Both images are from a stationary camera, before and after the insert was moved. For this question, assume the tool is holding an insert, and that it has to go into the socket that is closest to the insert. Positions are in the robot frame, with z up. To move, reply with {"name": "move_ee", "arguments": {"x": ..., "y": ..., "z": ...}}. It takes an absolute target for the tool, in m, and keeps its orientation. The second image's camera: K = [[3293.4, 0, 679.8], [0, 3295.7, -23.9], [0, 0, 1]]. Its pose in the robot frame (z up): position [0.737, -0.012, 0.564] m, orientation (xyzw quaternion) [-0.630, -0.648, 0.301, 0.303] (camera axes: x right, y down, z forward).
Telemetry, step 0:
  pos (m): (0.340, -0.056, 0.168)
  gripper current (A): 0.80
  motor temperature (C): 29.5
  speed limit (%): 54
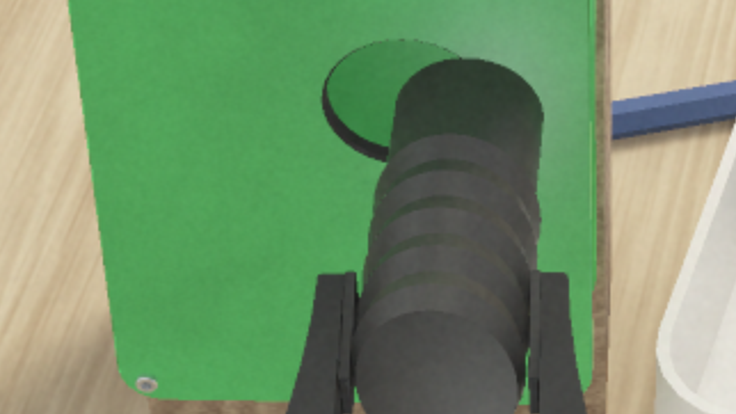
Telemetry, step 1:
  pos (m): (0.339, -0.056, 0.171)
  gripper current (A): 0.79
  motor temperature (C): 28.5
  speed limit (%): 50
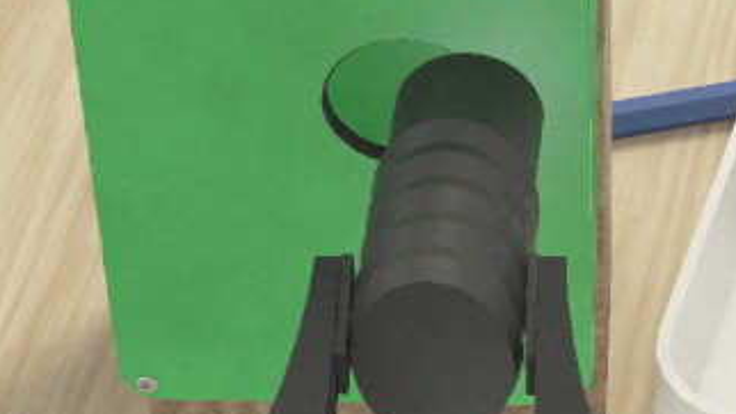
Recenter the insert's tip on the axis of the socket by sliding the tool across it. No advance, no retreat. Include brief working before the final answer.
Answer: Now at (0.339, -0.056, 0.171)
Move by (0.000, -0.012, 0.000)
x: 0.339 + 0.000 = 0.339
y: -0.056 - 0.012 = -0.068
z: 0.171 + 0.000 = 0.171
=> {"name": "move_ee", "arguments": {"x": 0.339, "y": -0.068, "z": 0.171}}
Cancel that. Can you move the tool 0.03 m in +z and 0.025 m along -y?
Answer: {"name": "move_ee", "arguments": {"x": 0.339, "y": -0.081, "z": 0.201}}
